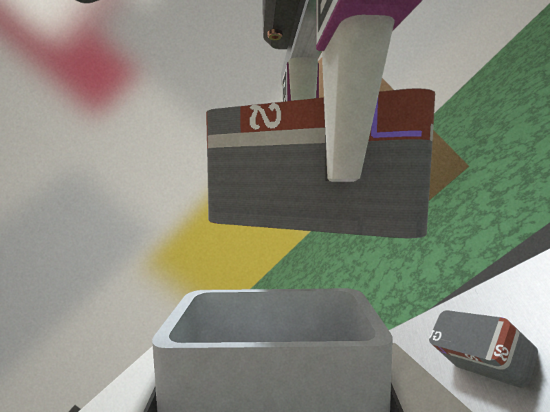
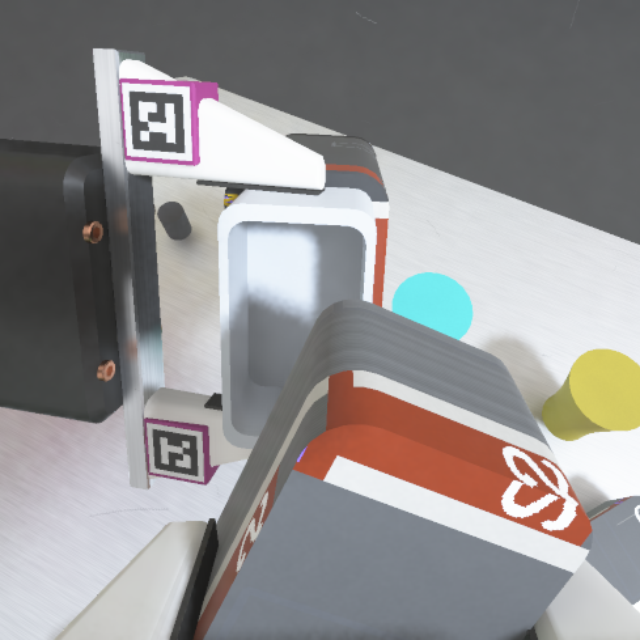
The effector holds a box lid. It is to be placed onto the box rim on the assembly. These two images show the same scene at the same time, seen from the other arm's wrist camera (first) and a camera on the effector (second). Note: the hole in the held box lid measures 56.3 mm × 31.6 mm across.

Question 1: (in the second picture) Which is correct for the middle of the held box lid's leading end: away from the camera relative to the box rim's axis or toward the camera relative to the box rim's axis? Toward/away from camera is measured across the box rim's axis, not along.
Away

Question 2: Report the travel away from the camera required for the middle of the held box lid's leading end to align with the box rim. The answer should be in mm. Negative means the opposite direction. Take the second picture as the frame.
-12.1

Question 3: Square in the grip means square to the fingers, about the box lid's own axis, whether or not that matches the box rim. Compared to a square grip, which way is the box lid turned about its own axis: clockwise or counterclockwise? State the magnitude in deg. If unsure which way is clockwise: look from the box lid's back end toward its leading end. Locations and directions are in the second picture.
27° clockwise

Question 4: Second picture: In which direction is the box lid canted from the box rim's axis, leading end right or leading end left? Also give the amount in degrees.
1° left

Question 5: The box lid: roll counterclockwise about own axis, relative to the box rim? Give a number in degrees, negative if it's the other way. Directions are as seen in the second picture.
-22

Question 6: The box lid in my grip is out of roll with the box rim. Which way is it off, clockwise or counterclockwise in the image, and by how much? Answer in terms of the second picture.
Clockwise, by 22°.

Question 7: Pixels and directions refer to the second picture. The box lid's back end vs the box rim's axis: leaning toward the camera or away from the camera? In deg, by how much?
1° away
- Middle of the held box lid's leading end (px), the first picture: (314, 220)
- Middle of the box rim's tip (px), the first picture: (273, 312)
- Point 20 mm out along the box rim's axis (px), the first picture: (271, 240)
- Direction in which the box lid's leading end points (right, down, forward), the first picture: [0.00, 0.99, 0.11]
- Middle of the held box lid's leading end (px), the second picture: (352, 466)
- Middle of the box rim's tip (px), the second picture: (295, 337)
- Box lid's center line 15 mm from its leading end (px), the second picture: (353, 537)
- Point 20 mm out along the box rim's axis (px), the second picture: (283, 389)
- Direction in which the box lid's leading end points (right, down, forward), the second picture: [-0.02, -0.32, 0.95]
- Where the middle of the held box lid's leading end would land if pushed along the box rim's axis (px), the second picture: (352, 394)
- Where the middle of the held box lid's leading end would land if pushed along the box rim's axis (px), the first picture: (314, 292)
